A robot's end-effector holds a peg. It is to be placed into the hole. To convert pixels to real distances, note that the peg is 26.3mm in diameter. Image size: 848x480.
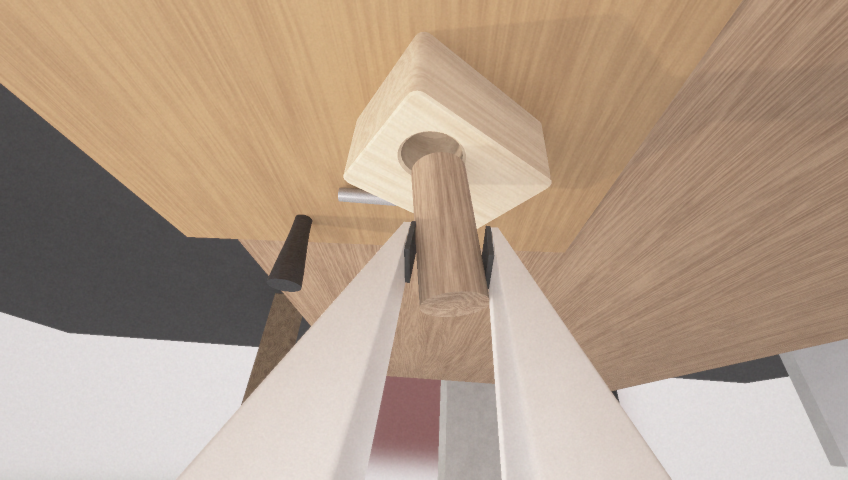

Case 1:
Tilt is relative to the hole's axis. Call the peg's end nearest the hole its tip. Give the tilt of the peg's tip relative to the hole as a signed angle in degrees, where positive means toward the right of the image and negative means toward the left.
-7°
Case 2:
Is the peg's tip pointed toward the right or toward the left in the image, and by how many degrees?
Toward the left, 7°
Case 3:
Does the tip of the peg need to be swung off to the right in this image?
Yes.
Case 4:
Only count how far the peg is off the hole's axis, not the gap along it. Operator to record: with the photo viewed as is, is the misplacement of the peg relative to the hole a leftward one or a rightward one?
Rightward
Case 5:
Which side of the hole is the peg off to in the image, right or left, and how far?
Right, 3.7 mm
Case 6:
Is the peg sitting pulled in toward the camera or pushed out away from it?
Pushed out away from the camera, 5.6 mm.
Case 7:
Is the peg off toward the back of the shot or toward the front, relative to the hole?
Toward the back
